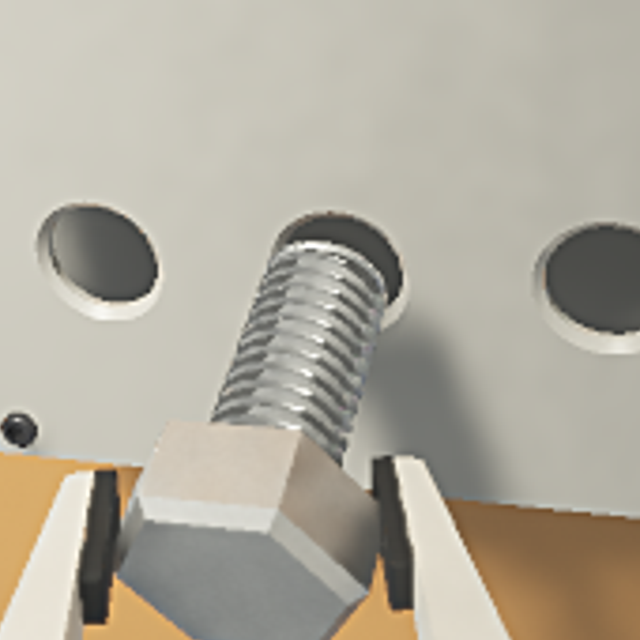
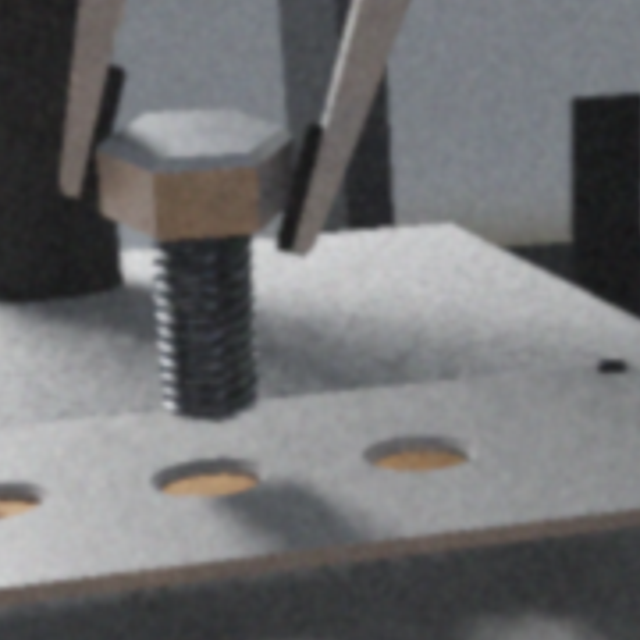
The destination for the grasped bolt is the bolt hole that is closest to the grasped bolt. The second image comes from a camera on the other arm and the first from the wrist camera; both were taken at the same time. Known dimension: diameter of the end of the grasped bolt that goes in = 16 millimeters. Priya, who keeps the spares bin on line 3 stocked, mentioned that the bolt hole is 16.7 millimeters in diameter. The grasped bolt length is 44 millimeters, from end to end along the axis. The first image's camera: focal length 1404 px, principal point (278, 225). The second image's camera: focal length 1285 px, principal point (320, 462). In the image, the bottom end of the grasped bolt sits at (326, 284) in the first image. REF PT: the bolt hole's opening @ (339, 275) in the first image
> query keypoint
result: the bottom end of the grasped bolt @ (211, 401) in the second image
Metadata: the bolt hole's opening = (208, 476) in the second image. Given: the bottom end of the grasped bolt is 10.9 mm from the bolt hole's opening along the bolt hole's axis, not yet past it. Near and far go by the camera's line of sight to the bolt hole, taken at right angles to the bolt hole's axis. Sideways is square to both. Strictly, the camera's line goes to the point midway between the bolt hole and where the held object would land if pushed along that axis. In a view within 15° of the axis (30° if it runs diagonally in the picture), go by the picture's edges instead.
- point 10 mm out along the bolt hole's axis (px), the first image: (318, 316)
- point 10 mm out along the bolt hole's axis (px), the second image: (203, 416)
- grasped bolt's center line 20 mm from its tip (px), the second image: (204, 287)
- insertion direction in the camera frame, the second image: [0.06, 0.95, 0.31]
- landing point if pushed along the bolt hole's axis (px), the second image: (217, 465)
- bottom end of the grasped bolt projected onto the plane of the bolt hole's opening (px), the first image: (349, 241)
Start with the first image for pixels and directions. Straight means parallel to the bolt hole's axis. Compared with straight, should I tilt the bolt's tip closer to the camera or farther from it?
Farther from the camera.
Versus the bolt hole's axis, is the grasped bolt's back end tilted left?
no
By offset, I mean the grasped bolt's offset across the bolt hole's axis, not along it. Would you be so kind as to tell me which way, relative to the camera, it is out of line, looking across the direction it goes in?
Toward the camera
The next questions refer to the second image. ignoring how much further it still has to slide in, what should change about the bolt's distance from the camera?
make it closer
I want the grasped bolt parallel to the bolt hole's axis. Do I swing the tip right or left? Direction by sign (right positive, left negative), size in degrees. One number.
+2
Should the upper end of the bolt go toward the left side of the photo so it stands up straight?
Yes
